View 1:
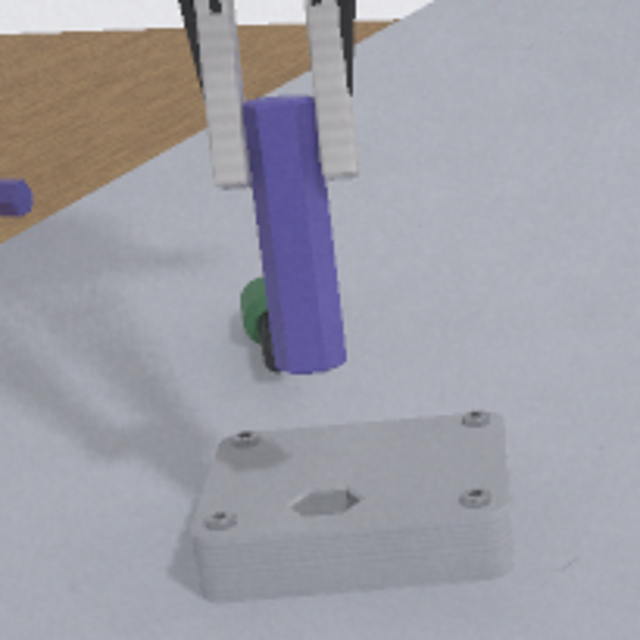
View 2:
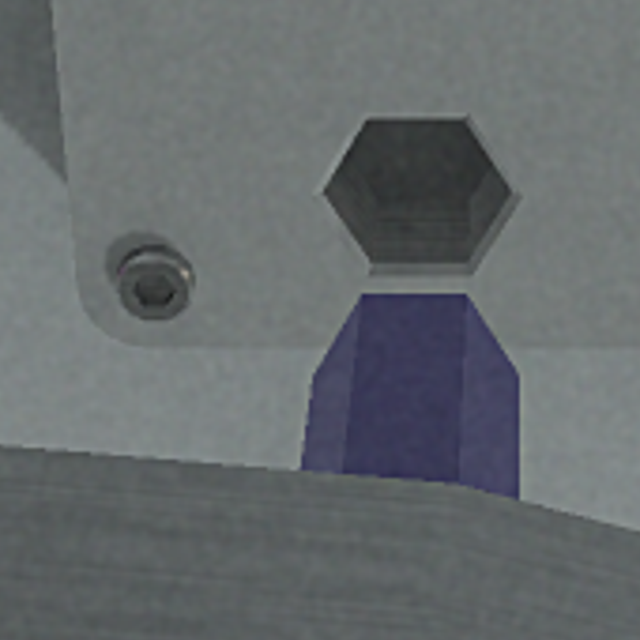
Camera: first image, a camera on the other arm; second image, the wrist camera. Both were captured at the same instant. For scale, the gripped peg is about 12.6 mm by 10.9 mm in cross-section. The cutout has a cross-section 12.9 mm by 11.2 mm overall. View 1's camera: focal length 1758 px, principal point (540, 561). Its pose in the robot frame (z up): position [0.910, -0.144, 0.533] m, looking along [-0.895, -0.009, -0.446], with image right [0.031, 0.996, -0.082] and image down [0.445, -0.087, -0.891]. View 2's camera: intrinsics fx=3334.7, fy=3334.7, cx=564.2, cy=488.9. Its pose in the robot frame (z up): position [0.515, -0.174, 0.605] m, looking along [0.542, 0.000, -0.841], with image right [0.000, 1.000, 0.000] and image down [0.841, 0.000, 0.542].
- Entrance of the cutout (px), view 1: (325, 500)
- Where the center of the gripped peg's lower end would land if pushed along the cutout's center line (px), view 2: (430, 180)
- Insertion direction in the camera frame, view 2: [0.00, -0.54, 0.84]

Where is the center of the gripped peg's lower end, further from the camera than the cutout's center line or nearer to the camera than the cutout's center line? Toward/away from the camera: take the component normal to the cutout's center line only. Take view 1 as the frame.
Further

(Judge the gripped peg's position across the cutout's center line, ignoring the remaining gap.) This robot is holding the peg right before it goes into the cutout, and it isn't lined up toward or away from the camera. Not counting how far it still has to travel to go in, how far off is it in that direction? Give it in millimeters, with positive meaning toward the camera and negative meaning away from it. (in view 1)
-1.1 mm
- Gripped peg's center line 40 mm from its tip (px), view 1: (282, 133)
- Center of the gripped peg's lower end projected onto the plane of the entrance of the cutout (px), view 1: (331, 497)
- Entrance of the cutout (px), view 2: (417, 196)
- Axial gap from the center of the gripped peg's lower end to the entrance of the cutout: 25.1 mm
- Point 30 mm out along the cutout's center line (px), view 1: (301, 343)
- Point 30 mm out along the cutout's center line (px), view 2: (398, 430)

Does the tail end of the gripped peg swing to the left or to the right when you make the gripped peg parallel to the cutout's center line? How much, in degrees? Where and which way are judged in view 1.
Left, 1°
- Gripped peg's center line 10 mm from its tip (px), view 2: (411, 442)

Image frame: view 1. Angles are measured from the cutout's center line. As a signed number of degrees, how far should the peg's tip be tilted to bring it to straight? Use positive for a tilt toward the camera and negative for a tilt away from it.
-6°

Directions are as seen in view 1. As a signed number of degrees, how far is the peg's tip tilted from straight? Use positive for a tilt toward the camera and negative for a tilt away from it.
+6°
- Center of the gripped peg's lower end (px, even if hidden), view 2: (416, 371)
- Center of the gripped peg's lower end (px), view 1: (311, 367)

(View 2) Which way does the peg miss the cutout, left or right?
right

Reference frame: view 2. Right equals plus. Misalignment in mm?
0.8 mm
